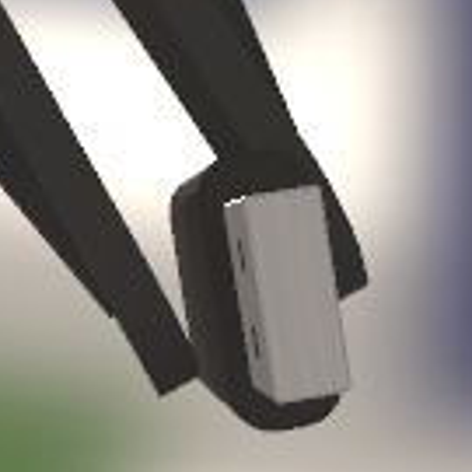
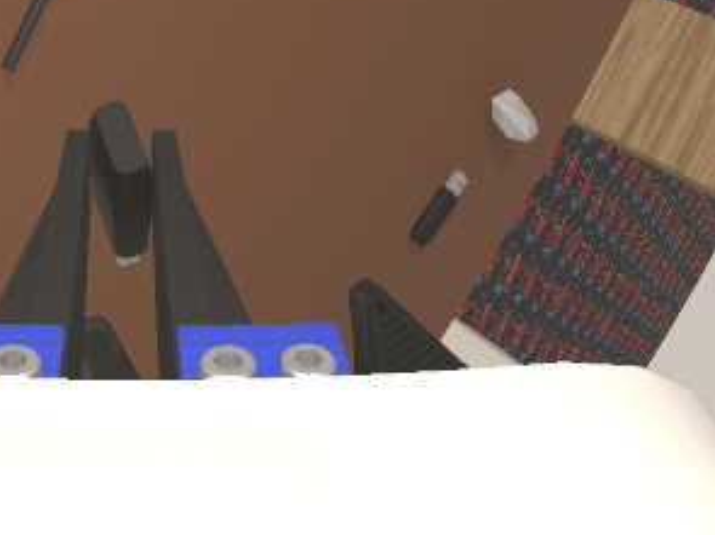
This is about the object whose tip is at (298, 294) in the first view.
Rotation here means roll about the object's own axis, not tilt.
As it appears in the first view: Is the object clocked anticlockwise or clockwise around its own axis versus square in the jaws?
Clockwise
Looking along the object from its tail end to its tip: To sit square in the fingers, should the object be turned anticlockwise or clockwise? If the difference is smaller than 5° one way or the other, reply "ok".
Clockwise
